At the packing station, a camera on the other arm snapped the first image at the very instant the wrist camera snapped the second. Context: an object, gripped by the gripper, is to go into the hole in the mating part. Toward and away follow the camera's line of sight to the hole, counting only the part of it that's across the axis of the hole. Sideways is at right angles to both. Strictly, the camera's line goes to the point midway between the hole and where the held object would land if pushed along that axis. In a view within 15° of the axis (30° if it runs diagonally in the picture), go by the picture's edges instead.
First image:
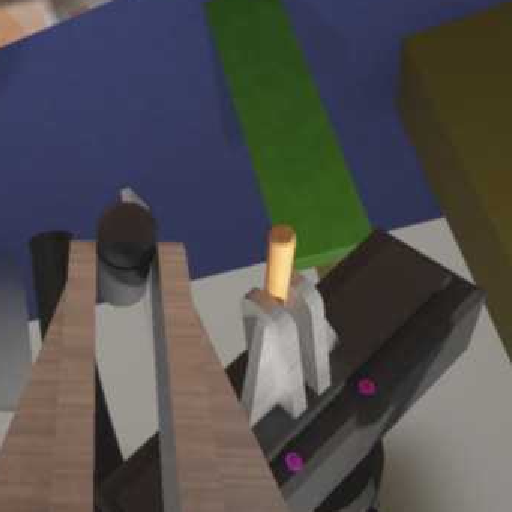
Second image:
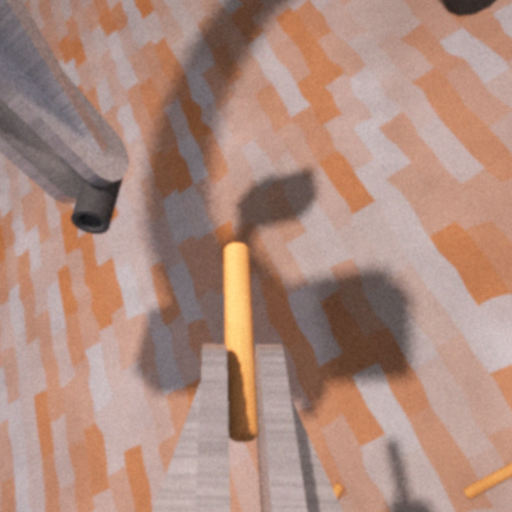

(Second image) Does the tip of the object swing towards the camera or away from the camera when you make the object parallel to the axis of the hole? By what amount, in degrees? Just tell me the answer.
10 deg towards
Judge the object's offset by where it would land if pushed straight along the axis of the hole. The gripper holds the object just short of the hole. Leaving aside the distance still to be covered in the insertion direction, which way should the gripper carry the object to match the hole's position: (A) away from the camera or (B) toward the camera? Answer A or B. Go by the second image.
A
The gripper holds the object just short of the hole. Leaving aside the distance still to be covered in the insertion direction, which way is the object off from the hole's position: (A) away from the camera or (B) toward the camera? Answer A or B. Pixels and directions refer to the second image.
B
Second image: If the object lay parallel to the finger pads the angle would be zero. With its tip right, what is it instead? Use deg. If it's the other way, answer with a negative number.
0
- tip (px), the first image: (282, 234)
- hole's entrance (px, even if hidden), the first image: (121, 282)
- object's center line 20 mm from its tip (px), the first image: (277, 273)
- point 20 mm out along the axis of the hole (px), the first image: (117, 318)
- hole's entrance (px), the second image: (90, 223)
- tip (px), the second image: (236, 248)
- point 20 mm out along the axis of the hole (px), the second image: (70, 290)
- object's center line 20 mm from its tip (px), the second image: (238, 323)
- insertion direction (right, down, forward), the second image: [0.16, -0.86, 0.48]
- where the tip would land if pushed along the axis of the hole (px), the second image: (241, 214)
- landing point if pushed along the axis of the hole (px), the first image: (295, 213)
